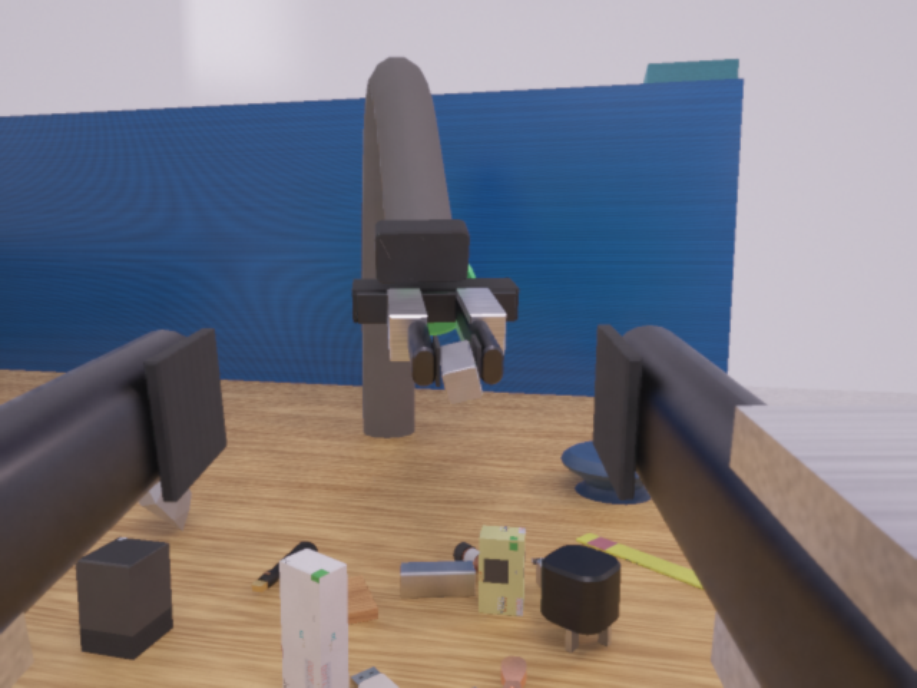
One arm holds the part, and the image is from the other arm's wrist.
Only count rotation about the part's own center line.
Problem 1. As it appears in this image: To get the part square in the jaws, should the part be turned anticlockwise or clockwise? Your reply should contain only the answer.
Clockwise

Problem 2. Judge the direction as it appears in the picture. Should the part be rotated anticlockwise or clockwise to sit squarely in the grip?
Clockwise

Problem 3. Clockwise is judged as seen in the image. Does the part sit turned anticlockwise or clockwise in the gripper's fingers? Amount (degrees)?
13.9° anticlockwise
